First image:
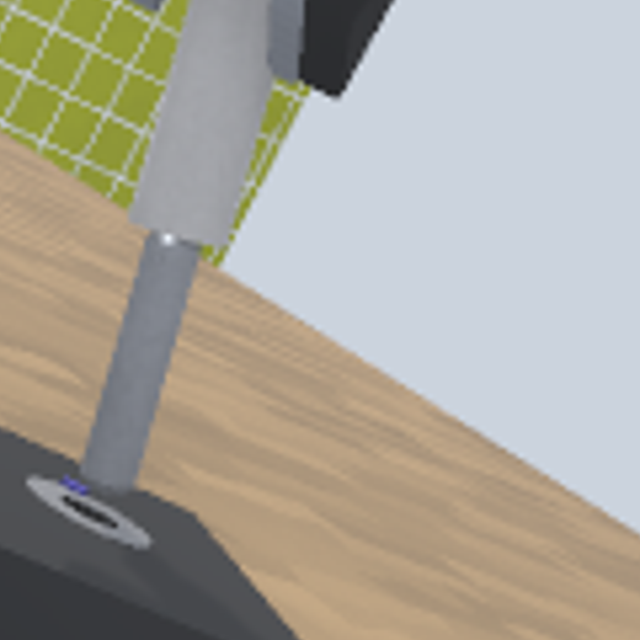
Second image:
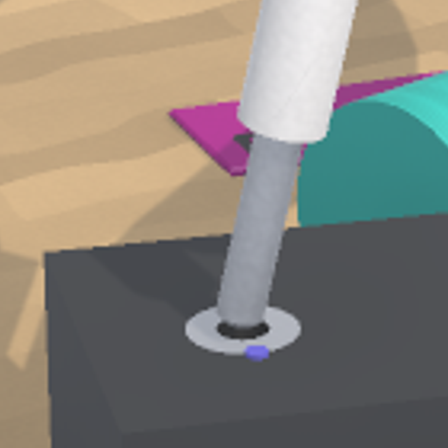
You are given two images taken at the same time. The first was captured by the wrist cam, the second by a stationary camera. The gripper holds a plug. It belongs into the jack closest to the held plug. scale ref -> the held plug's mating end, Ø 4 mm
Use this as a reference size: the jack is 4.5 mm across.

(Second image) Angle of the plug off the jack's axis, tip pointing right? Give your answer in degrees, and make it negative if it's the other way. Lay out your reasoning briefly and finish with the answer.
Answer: Tip at (238, 320)
20 mm back along its center line: (287, 100)
If it were straight, that would be at (236, 95)
The difference has a component of 50.9 px right
At about 12.5 px/mm, that's 50.9 / 12.5 = 4.1 mm
Its rear end leans asin(4.1 / 20) = 12° that way, so its tip points left
Answer: -12
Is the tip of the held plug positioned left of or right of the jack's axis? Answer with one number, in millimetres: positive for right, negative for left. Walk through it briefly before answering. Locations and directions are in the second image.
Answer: Tip at (238, 320), jack at (242, 328)
Gap along the axis ≈ 1.6 mm
Pushed straight in, it lands at (238, 337)
Its miss has a component of 4.7 px left
Scale that way ≈ 12.03 px/mm
Offset = 4.7 / 12.03 = 0.4 mm
Answer: -0.4
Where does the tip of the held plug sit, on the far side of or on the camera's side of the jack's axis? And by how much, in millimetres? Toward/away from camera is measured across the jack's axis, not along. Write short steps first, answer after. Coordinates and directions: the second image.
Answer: The second image: tip at (238, 320), jack at (242, 328)
The first image: tip at (104, 488), jack at (89, 512)
Let g be the gap along the axis, d the offset away from the second image's camera, and s the offset to the right in the second image
s ≈ -0.4 mm
In the second image it looks 0.7 mm out along the axis: 0.9 g + 0.43 d = 0.7
In the first image it looks 1.9 mm out along the axis: 0.98 g - 0.18 d - 0.02 s = 1.9
Solving: g = 1.6 mm, d = -1.7 mm
Answer: 1.7 mm to the camera's side
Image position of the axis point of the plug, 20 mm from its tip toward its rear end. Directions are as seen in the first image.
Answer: (184, 205)
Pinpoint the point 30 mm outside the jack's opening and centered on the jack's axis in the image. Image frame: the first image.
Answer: (291, 118)
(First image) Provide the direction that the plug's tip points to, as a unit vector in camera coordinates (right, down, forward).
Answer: [-0.26, 0.95, -0.14]
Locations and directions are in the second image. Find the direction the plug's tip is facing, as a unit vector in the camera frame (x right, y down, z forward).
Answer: [-0.23, 0.89, 0.40]
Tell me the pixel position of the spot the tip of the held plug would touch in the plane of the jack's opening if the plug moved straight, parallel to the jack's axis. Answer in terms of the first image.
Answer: (93, 509)
